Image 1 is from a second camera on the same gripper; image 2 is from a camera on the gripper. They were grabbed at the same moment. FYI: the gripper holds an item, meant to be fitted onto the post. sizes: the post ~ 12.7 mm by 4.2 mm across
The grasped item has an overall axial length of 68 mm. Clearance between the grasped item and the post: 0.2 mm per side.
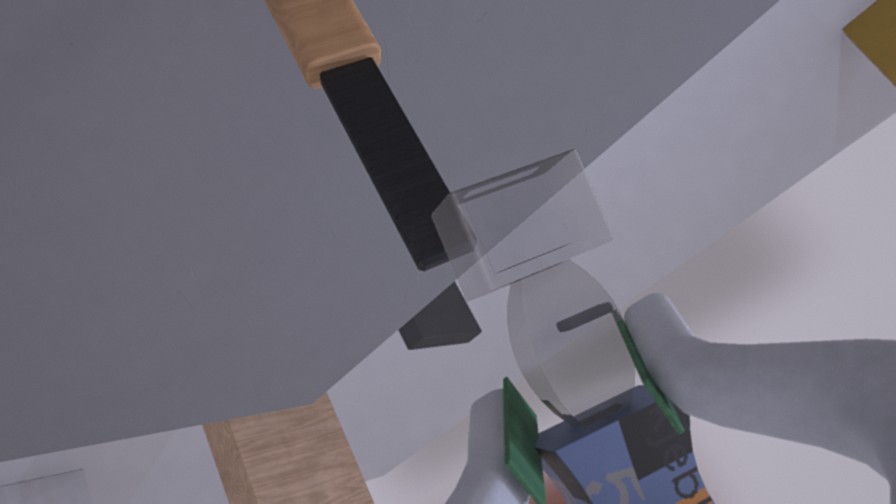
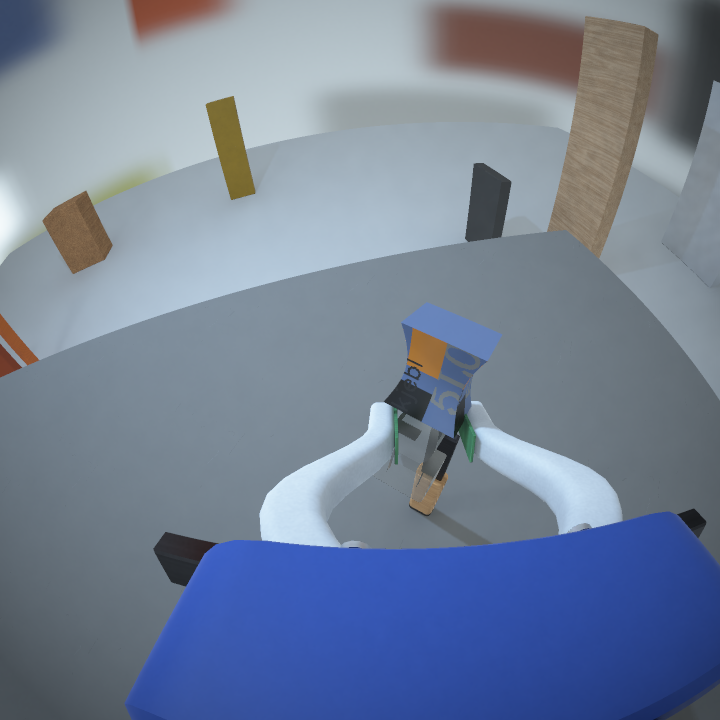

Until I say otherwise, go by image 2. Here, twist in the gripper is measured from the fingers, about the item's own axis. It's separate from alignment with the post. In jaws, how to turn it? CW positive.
-30°
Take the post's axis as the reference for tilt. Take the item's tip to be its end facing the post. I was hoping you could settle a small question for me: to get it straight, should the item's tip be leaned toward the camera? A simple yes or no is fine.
No
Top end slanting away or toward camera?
away
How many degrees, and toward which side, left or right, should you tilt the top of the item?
6 degrees, left
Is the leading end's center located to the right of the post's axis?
No
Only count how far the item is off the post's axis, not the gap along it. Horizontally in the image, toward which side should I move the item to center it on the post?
The right.
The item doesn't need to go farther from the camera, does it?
Yes, it does.
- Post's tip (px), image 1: (450, 258)
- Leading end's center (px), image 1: (501, 182)
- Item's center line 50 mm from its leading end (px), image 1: (626, 476)
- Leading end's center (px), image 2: (403, 476)
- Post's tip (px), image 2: (445, 432)
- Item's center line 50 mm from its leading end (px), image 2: (437, 380)
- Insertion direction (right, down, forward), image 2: [0.06, 0.63, 0.77]
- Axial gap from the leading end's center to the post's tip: 2.4 mm
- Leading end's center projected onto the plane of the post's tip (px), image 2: (402, 478)
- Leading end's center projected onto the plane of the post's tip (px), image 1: (494, 171)
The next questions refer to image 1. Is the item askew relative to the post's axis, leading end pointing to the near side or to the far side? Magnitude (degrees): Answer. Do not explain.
Near side, 16 degrees
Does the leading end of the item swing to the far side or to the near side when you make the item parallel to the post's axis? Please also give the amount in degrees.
Far side, 16 degrees
